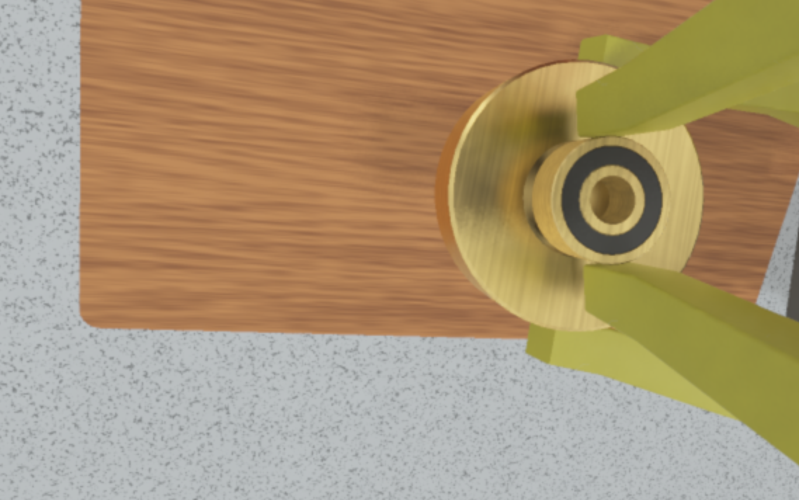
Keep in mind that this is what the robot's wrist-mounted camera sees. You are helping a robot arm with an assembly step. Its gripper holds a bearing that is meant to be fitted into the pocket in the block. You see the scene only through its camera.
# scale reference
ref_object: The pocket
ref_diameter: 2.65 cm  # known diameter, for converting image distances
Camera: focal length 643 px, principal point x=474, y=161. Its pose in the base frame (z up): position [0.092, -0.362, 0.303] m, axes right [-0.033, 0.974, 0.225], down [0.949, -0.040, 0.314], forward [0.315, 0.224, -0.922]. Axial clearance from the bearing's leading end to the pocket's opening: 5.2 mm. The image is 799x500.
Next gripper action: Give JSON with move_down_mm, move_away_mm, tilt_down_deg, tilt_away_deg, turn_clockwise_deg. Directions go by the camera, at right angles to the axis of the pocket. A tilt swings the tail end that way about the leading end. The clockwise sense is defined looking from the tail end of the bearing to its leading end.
{"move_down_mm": 0.1, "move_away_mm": 0.0, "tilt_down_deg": 0, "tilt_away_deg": 0, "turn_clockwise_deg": 0}
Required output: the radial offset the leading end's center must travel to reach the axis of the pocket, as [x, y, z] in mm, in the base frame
[0.1, 0.0, 0.0]
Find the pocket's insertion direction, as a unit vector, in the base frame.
[0.35, 0.00, -0.94]
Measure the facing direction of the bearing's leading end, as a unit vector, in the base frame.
[0.35, 0.00, -0.94]
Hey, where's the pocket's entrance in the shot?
x=579, y=198
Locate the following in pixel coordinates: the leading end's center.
x=588, y=198
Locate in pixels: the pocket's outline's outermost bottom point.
x=576, y=257
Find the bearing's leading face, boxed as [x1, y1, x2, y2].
[532, 139, 642, 258]
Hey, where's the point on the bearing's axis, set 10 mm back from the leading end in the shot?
x=608, y=199
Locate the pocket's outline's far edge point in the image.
x=633, y=201
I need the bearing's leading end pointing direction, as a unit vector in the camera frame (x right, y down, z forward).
[-0.22, 0.03, 0.97]
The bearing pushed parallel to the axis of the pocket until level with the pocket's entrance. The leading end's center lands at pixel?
x=579, y=198
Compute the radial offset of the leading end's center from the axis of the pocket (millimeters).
0.1 mm
